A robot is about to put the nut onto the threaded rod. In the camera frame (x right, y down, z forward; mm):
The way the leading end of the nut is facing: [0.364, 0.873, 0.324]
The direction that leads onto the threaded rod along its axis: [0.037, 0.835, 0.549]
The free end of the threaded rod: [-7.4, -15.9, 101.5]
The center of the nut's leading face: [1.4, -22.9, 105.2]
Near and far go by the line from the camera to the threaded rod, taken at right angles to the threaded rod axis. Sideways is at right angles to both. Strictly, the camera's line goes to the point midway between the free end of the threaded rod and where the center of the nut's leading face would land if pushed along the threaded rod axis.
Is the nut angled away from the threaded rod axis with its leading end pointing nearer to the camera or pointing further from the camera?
Nearer

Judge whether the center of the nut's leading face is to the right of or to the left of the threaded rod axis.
Right

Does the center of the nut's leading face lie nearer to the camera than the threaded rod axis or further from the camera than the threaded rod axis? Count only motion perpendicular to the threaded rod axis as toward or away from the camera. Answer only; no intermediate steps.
Further

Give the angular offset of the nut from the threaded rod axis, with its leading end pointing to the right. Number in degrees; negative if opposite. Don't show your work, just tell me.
+19
